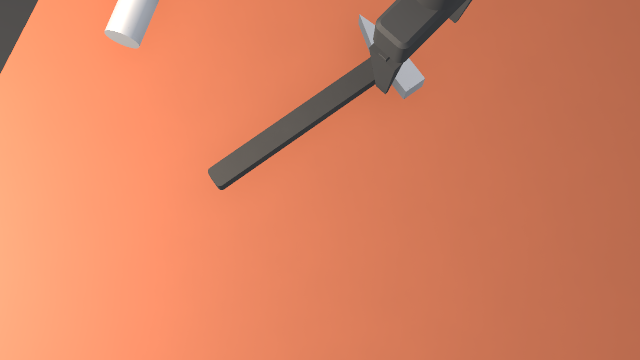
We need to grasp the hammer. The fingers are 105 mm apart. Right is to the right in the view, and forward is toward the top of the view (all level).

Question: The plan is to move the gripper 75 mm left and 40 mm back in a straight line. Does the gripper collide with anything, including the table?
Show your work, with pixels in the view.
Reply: Path of the gripper's tip: [417, 53] to [344, 90]
Height above the table: 10 mm to 10 mm
After 28 mm, a finger hits the hammer at [353, 94].
Answer: Yes.
